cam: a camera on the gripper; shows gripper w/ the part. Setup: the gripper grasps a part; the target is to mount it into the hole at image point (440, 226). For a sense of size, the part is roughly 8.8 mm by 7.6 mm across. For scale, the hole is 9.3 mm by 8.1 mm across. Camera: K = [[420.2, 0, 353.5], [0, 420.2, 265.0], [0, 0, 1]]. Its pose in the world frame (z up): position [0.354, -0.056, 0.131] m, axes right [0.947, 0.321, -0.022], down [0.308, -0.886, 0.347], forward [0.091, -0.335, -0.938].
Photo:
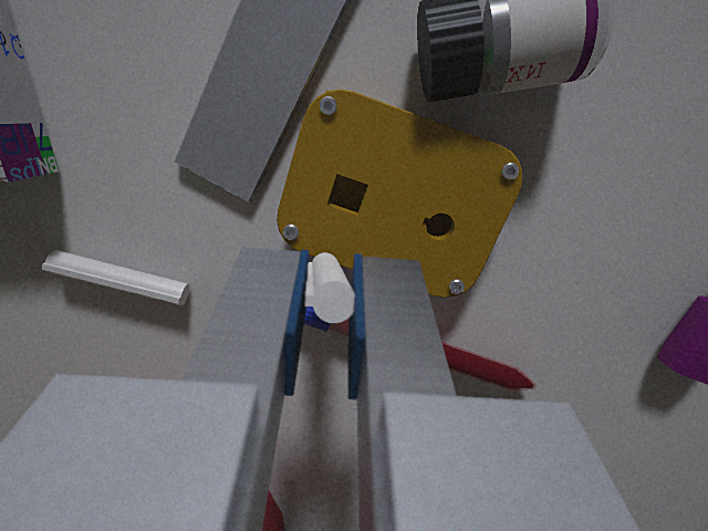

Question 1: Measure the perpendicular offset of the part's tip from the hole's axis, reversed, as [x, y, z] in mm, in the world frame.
[28.2, 19.1, 0.0]
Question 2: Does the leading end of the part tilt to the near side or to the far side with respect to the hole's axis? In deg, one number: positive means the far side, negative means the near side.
11
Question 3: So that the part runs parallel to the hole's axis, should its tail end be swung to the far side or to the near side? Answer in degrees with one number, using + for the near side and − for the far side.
-11
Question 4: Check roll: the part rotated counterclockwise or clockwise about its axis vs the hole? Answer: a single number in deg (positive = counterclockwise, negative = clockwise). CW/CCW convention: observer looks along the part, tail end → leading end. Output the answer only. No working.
14
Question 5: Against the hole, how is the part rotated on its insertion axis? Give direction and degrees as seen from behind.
Anticlockwise 14°
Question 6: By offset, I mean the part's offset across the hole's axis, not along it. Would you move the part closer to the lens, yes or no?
Yes
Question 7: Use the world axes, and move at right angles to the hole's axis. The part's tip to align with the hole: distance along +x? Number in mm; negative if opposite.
28.2
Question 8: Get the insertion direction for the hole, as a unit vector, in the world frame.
[0.00, 0.00, -1.00]
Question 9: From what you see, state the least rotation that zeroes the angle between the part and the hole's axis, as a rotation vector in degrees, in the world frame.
[14, -3, 0]
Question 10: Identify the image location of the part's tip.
(325, 266)
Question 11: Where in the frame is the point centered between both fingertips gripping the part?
(329, 280)
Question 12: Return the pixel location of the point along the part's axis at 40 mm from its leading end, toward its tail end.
(333, 297)
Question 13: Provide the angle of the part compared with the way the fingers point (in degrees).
24 deg
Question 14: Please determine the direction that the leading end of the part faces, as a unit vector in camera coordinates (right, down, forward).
[-0.11, -0.14, 0.98]
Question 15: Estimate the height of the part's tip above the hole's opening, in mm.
9.3 mm
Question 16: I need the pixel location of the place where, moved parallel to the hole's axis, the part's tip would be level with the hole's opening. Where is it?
(327, 255)
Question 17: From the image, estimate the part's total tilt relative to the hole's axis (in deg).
14 deg
